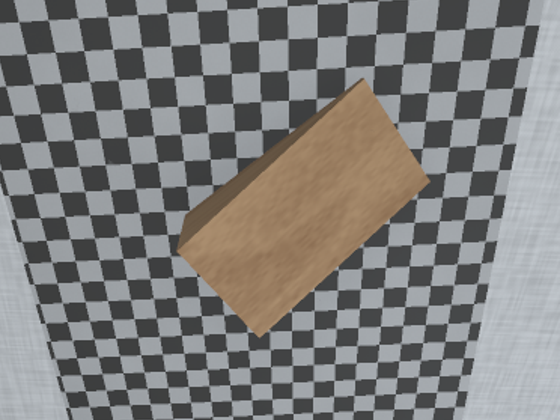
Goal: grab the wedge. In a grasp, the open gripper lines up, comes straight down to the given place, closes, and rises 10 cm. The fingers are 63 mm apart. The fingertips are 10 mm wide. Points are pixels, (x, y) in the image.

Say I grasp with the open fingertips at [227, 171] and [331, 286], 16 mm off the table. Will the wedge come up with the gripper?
Yes
